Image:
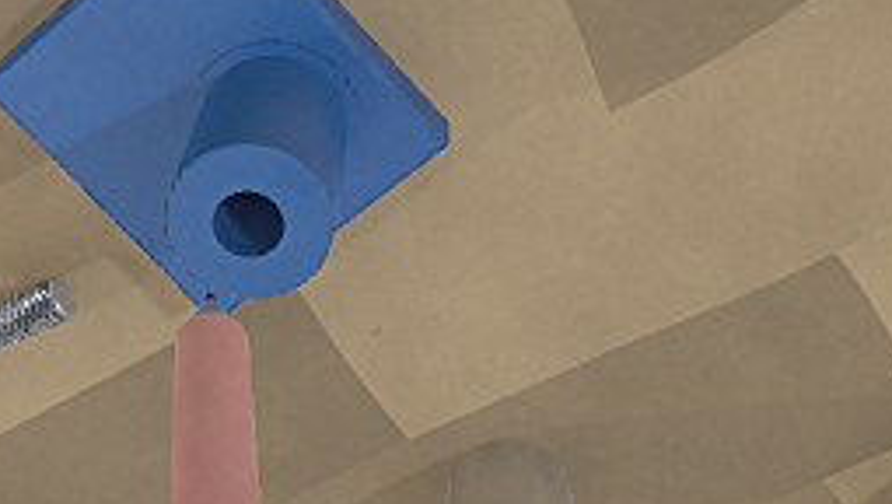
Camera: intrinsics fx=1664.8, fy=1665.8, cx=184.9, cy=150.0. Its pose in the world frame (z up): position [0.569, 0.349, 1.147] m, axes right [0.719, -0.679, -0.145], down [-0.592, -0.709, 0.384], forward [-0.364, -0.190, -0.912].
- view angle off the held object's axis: 25°
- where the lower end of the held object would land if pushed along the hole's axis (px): (224, 245)
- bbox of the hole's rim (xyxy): [211, 191, 284, 257]

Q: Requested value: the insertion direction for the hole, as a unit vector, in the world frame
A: [0.00, 0.00, -1.00]

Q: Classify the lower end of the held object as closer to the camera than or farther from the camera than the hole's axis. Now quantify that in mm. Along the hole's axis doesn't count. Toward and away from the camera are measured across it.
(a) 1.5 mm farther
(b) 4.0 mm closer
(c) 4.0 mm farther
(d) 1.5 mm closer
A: c

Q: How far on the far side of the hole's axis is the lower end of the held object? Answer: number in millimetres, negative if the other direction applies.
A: +4.0
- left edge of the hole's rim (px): (212, 215)
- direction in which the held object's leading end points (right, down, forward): [0.00, -0.34, 0.94]
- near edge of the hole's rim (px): (257, 192)
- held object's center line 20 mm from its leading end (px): (212, 369)

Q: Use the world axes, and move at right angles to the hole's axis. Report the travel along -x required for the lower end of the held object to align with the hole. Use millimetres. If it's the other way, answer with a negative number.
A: -4.6

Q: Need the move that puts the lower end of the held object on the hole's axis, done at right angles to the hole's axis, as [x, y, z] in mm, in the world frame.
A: [4.6, 0.3, 0.0]
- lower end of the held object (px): (210, 296)

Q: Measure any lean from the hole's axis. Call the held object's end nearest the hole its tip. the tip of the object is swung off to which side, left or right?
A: left

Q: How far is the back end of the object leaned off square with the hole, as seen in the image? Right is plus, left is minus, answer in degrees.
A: 7°

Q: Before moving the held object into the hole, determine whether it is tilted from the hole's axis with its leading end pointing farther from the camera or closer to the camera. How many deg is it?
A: 5° farther
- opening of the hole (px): (248, 224)
